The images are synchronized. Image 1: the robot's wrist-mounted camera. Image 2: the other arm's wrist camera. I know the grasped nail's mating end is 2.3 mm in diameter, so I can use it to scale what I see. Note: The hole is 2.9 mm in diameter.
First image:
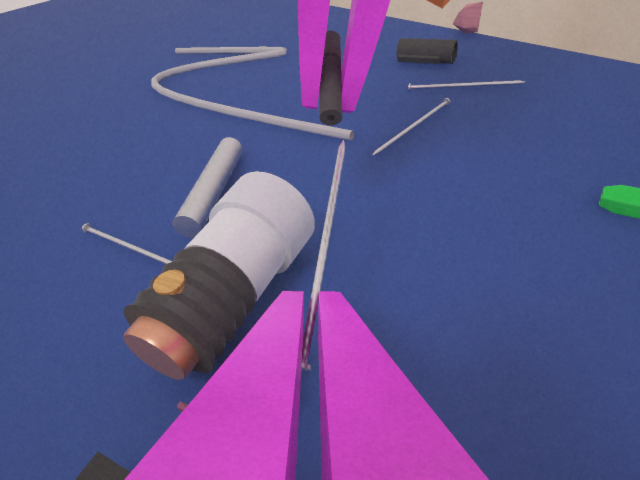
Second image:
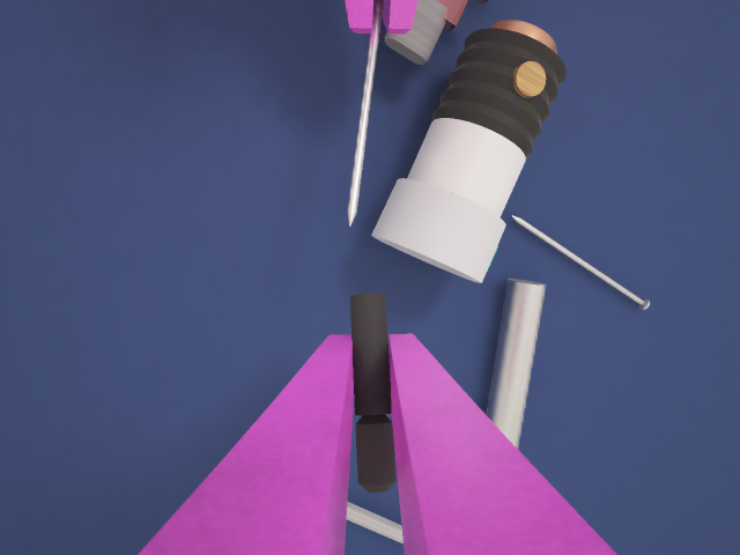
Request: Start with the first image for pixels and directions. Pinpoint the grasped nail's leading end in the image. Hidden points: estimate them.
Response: [343, 140]
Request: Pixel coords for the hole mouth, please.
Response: [330, 117]
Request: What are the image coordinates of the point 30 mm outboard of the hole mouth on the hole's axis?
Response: [331, 187]
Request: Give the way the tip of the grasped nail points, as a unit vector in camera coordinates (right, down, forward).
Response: [0.17, -0.90, 0.41]
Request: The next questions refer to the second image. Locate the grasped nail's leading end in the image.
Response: [349, 226]
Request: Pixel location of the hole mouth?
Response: [367, 296]
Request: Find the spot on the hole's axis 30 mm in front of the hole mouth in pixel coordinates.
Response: [361, 178]
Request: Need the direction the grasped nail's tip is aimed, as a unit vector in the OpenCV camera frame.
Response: [-0.11, 0.96, -0.25]
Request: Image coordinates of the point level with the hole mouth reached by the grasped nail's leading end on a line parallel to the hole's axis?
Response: [352, 291]
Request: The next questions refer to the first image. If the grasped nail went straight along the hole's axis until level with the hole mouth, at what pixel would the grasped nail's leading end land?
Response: [342, 105]
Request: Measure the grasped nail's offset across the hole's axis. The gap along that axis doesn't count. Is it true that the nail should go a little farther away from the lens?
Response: Yes
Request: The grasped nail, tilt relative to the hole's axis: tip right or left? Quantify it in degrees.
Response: 9° right
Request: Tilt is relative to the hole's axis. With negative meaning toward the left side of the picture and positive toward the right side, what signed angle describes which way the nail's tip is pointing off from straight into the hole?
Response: +9°
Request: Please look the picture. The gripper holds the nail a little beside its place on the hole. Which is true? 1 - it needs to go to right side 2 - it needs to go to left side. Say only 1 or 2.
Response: 2
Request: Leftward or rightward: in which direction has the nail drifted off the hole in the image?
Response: Rightward
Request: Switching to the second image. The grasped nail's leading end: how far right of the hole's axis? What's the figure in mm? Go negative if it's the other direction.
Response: -3
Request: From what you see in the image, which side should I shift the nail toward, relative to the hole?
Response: The right
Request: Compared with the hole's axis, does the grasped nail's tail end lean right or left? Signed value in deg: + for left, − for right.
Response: -9
